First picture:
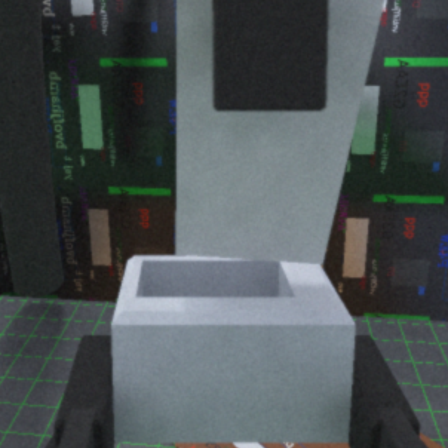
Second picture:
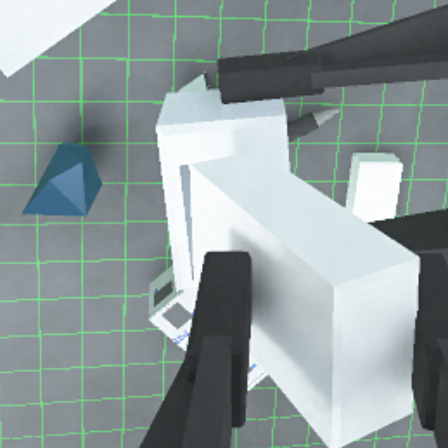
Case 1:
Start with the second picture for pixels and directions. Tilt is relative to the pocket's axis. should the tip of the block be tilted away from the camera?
no

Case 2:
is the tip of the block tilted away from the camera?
yes

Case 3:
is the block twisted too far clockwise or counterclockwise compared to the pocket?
clockwise

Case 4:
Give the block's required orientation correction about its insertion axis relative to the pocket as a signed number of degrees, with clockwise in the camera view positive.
-4°

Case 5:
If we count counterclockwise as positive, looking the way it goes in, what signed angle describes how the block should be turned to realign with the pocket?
4°

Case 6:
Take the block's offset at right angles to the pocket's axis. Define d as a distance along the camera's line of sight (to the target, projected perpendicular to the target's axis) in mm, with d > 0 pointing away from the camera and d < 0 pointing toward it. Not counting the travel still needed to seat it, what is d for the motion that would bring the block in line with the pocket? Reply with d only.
6.9

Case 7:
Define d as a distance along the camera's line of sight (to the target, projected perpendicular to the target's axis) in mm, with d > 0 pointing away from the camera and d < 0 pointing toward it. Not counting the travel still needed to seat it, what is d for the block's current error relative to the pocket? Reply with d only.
-6.9

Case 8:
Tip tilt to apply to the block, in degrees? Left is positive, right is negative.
-26°
